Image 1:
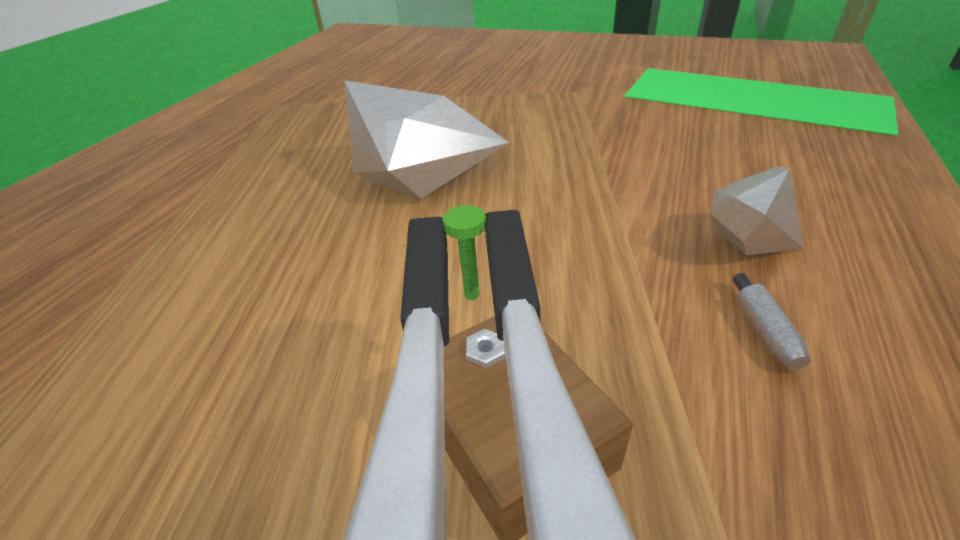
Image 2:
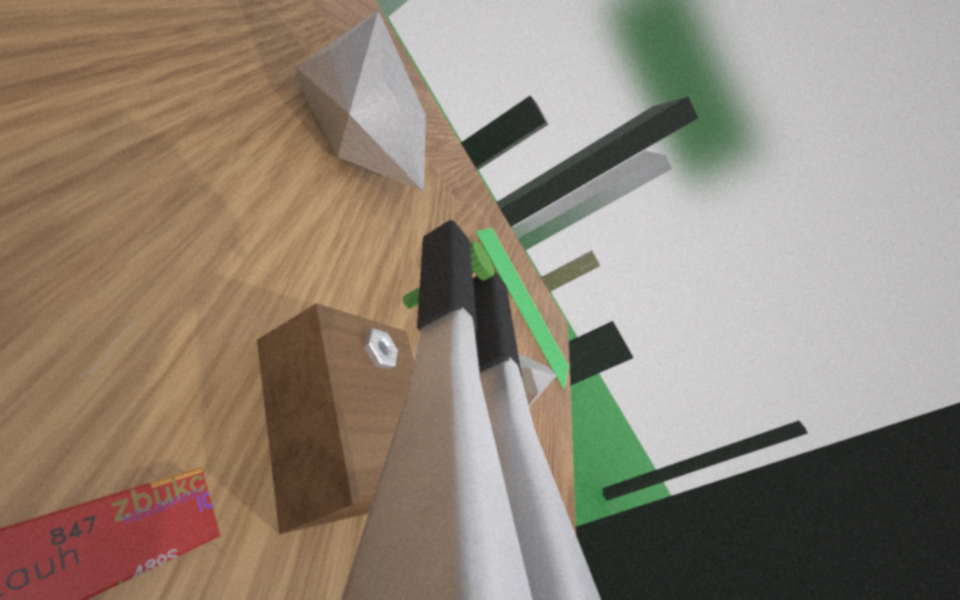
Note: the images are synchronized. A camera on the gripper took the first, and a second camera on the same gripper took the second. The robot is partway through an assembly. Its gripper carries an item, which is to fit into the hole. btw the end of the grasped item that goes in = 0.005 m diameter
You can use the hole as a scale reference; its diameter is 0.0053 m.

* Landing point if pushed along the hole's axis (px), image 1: (474, 317)
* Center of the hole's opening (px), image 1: (485, 344)
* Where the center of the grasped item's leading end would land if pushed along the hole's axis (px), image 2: (382, 316)
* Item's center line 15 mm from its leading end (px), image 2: (444, 280)
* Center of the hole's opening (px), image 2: (384, 347)
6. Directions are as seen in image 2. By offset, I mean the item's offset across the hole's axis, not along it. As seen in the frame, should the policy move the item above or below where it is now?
Below
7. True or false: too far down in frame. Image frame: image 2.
False
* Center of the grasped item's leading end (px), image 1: (472, 295)
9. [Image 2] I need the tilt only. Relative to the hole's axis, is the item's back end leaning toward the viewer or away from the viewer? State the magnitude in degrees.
0°
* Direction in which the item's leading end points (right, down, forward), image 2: [-0.83, 0.45, 0.32]
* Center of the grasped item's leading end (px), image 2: (406, 302)
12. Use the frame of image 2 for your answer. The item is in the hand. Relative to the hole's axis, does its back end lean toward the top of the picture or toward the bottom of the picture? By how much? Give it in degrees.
0°
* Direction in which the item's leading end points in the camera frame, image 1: [0.06, 0.76, 0.65]
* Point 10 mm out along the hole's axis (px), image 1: (483, 322)
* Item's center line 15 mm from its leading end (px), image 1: (468, 258)
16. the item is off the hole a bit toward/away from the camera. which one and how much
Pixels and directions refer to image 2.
away, 8.2 mm
